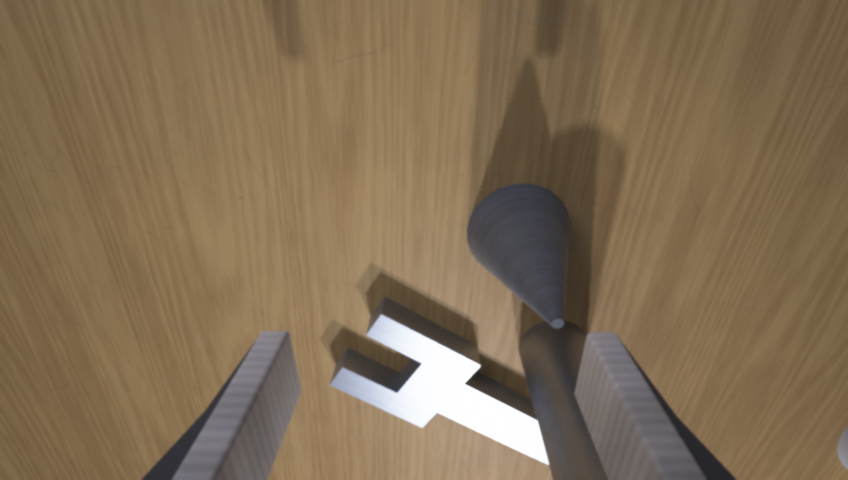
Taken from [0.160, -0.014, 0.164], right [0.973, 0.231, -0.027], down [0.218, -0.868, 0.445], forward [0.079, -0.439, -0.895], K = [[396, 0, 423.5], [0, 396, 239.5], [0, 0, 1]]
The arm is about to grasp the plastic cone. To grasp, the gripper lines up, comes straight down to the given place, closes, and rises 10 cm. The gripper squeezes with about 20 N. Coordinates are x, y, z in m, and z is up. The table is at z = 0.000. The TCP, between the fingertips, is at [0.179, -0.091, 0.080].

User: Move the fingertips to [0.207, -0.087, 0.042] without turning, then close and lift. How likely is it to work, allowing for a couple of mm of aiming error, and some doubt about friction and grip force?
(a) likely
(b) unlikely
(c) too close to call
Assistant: a

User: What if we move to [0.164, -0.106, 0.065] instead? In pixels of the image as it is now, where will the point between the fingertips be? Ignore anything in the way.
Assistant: [379, 353]

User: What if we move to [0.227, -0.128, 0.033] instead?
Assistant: [520, 367]

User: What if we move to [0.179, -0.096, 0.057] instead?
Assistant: [432, 323]

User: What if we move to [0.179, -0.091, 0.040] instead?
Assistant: [436, 284]

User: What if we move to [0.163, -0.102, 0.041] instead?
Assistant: [386, 300]

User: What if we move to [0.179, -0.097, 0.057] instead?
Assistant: [432, 326]

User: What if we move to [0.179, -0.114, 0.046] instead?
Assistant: [421, 341]
